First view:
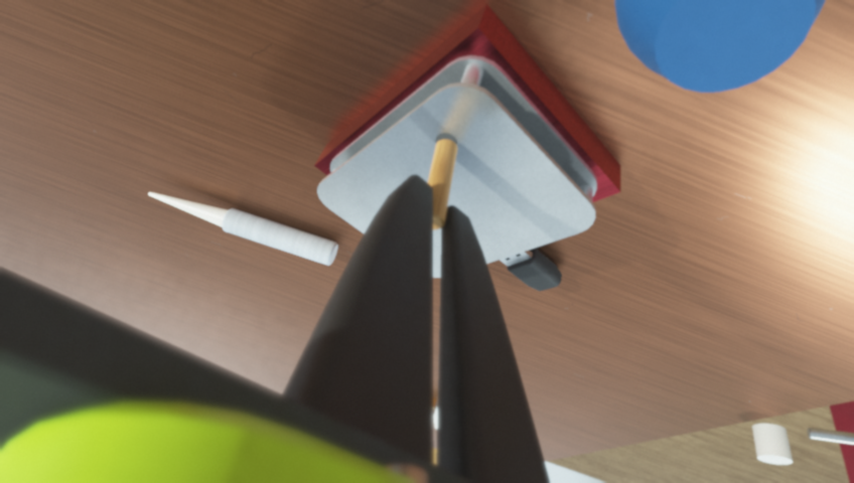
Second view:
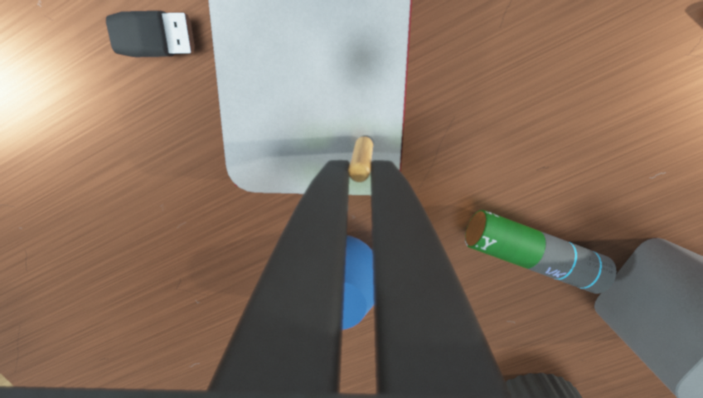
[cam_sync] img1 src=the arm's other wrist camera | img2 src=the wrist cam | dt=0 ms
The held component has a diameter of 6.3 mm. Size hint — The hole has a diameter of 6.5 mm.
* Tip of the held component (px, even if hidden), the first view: (446, 146)
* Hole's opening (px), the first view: (446, 141)
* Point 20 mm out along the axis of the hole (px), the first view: (428, 192)
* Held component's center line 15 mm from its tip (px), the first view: (439, 183)
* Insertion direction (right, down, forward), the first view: [0.25, -0.78, 0.57]
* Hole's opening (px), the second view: (365, 143)
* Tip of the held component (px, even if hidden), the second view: (364, 144)
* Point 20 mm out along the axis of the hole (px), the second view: (366, 156)
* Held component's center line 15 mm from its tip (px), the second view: (361, 157)
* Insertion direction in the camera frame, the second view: [0.02, -0.34, 0.94]
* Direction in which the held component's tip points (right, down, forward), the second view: [0.08, -0.42, 0.91]
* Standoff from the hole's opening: 1.5 mm
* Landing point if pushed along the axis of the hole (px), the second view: (364, 143)
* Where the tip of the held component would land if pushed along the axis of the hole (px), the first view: (448, 143)
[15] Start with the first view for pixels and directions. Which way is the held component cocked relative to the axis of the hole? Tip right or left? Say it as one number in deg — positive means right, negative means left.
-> -5
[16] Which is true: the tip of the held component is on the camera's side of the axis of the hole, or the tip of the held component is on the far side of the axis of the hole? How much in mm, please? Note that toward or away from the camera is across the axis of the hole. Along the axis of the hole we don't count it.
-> 0.3 mm to the far side
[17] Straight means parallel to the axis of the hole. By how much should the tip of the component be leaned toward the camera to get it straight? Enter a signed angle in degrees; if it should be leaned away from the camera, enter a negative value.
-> 3°
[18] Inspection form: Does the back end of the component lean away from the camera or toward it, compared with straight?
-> The back end leans 3° toward the camera.
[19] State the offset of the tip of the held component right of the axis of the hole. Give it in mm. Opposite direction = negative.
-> 0.5
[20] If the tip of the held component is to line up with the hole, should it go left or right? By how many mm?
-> 0.5 mm left
